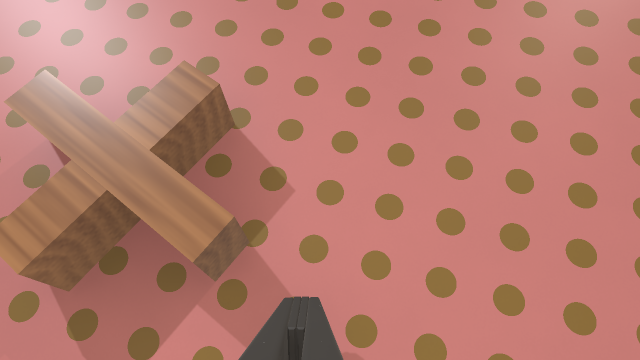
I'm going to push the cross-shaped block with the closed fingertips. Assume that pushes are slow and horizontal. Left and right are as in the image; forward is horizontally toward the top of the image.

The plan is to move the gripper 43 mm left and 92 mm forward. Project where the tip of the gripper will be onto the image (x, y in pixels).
(206, 93)

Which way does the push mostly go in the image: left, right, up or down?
up

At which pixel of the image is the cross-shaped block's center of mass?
(128, 172)

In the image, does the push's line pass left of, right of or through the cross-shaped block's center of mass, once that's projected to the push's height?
Right of it

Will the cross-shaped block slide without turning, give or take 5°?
No.

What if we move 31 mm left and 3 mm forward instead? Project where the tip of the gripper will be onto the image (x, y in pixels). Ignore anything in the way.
(212, 307)
